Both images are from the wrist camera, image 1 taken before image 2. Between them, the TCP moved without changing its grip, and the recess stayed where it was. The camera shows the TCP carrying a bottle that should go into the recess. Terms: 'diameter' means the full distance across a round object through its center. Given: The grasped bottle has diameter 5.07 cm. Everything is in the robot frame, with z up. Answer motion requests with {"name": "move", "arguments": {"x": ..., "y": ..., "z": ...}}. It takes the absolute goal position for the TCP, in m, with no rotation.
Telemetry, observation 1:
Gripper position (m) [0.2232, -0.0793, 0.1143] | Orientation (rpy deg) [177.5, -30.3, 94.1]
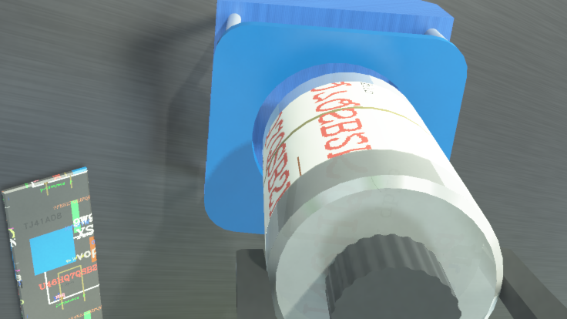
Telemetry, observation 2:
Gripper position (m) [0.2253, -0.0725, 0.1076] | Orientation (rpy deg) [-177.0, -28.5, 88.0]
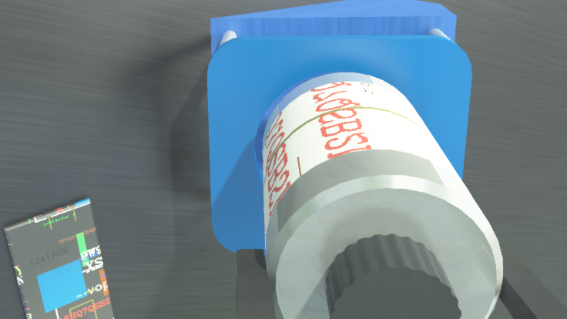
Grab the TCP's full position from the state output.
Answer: [0.2253, -0.0725, 0.1076]
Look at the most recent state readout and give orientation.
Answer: [-177.0, -28.5, 88.0]
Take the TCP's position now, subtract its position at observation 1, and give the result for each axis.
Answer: [0.0021, 0.0068, -0.0067]
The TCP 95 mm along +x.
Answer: {"name": "move", "arguments": {"x": 0.3203, "y": -0.0725, "z": 0.1076}}
